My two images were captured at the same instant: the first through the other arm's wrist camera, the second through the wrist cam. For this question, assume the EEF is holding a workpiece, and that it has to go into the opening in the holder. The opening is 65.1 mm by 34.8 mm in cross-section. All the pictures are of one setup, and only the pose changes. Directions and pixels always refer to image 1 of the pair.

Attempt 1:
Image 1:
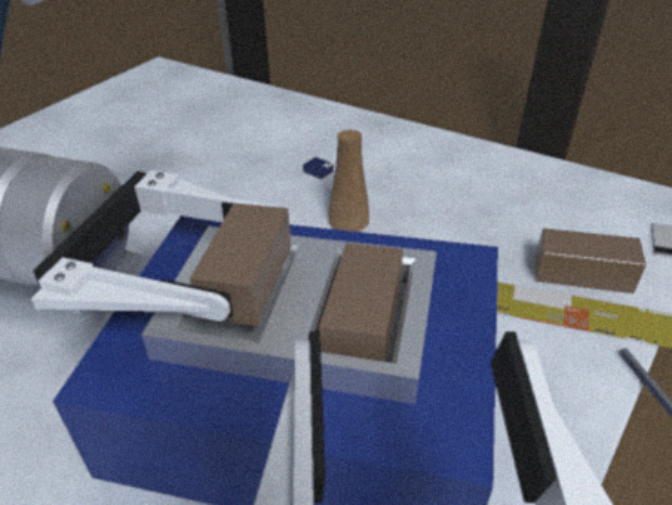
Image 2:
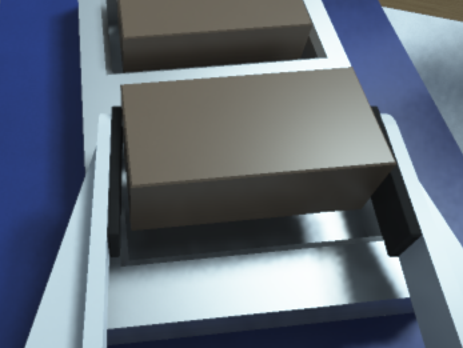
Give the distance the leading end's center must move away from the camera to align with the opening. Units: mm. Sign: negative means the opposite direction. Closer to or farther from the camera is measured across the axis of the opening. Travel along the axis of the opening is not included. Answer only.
-1.4

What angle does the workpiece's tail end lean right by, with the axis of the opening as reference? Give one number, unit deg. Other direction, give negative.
0

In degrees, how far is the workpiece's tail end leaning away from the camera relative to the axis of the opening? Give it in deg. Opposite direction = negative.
0
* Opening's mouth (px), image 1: (241, 284)
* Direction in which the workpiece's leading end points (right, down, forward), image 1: [0.06, 0.74, 0.67]

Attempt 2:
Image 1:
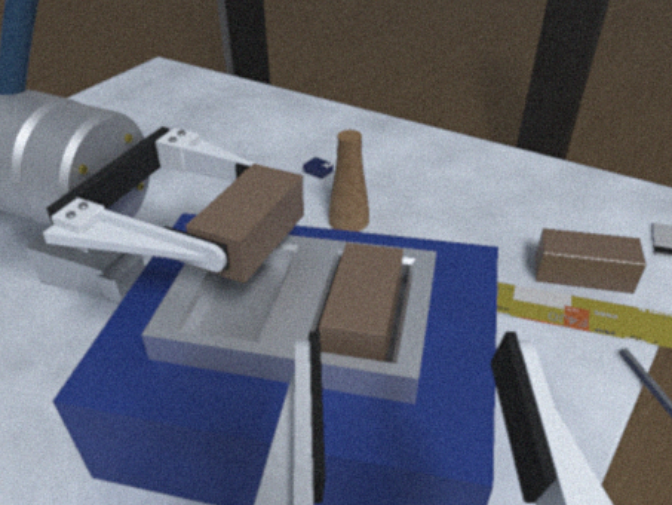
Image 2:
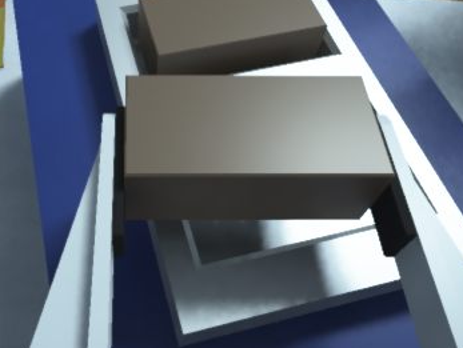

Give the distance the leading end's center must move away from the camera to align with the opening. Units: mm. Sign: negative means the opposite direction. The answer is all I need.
-17.5

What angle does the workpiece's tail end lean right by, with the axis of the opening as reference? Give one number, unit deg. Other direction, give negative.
1

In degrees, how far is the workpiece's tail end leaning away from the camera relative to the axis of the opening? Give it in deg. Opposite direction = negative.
-1
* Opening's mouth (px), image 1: (241, 284)
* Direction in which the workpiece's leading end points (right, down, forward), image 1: [0.04, 0.74, 0.68]

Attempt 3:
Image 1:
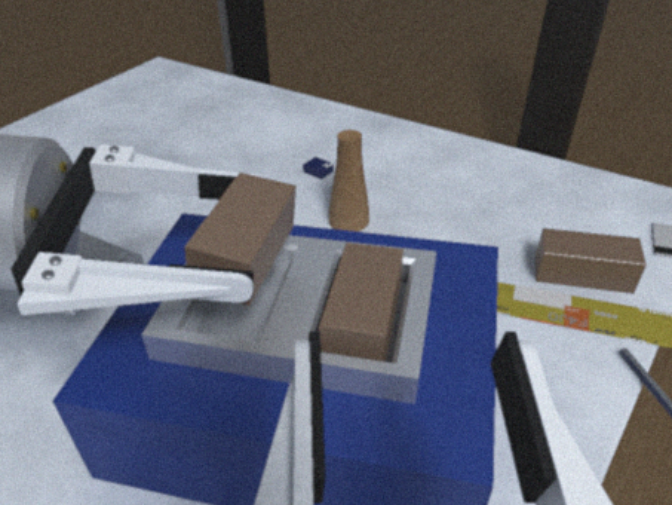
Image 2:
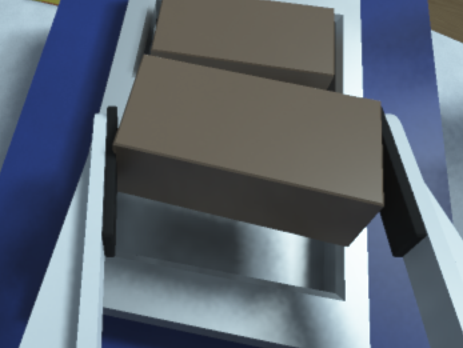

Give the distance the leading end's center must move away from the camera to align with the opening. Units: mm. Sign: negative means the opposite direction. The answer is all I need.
2.8

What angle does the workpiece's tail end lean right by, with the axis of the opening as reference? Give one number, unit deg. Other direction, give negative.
6

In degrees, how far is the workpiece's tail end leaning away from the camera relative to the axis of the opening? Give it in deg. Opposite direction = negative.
-3
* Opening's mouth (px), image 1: (241, 284)
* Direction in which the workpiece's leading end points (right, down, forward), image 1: [-0.05, 0.71, 0.70]
